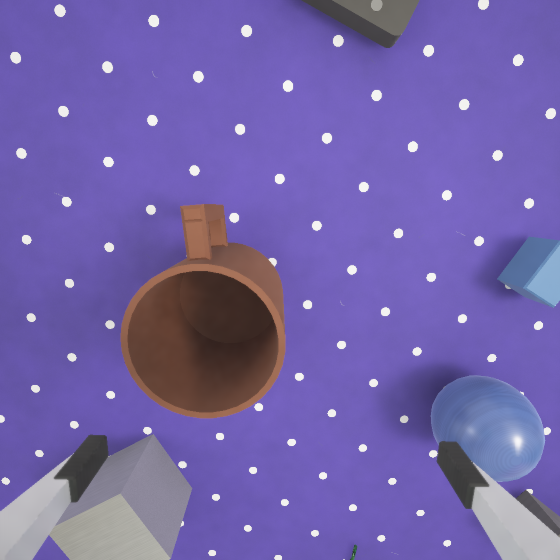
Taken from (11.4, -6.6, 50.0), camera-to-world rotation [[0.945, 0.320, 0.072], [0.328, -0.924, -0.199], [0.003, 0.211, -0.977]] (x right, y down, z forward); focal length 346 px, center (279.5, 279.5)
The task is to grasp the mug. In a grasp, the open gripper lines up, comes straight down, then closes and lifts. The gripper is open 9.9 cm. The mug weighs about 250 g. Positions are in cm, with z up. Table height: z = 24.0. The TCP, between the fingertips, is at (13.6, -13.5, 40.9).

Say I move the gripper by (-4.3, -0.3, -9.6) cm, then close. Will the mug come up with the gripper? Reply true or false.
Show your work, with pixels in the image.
Open fingertips: (114, 312) and (289, 316)
Their height above the table: 7.3 cm
Way in: clear.
The fingers overlap it by 2.4 cm from their tips.
Width at the pads: 8.1 cm
Once gripped, the pads press on it about 10° from head-on.
Weight: about 250 g
Center of mass: (220, 302), 0.4 cm horizontally from the middle of where it's gripped
The pads can hold that.
Answer: true

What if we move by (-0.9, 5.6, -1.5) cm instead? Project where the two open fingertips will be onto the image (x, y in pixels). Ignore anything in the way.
(144, 253) and (465, 260)

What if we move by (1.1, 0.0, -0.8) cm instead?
(152, 438) and (456, 443)

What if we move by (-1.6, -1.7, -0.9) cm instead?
(63, 455) and (361, 461)

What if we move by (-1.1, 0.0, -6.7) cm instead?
(152, 345) and (355, 349)
